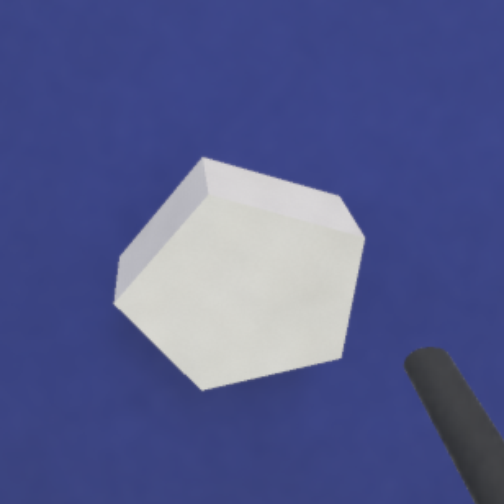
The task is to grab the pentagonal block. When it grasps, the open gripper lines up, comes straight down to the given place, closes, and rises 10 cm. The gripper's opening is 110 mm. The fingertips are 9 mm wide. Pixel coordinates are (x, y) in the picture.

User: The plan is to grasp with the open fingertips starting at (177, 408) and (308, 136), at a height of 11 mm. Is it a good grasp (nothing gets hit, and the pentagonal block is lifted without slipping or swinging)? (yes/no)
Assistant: yes
